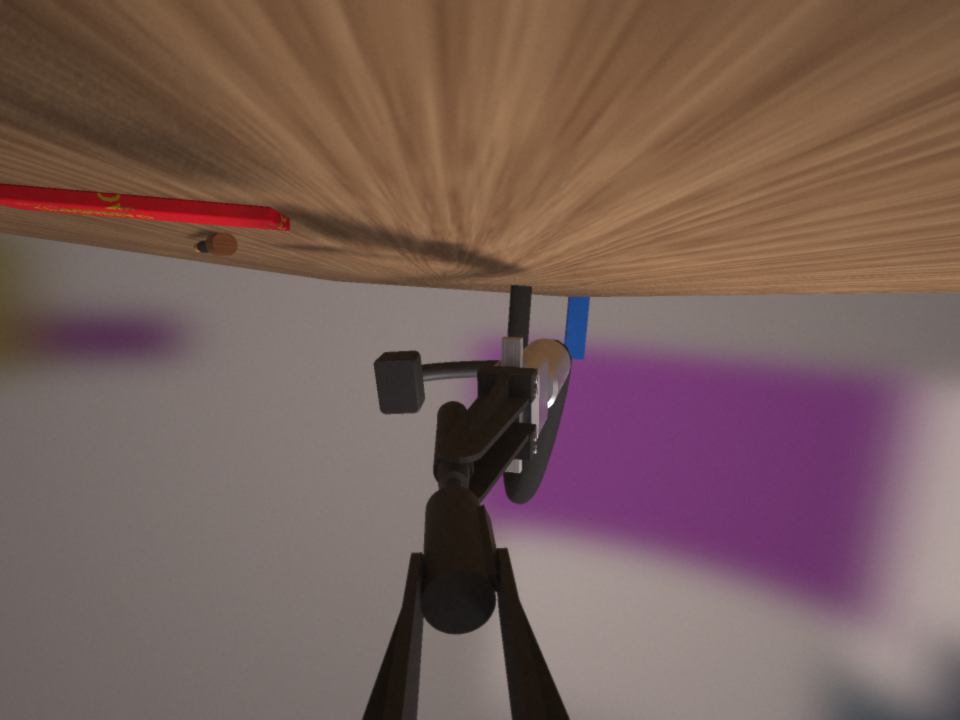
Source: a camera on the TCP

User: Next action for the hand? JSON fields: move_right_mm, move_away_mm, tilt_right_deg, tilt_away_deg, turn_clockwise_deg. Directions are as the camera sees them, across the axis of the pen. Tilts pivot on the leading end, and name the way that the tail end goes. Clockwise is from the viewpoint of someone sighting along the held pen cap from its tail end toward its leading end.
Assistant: {"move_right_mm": 0.3, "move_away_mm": 6.1, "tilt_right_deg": -2, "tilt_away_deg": 0, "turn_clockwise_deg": 0}
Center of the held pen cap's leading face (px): (453, 510)
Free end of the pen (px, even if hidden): (453, 496)
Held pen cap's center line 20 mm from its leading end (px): (455, 544)
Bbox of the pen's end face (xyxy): [448, 491, 459, 501]
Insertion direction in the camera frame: [-0.07, -0.23, 0.97]
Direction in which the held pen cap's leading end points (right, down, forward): [-0.10, -0.23, 0.97]
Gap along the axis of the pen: 0.0204 m
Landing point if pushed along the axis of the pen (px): (452, 482)
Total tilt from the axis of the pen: 2°
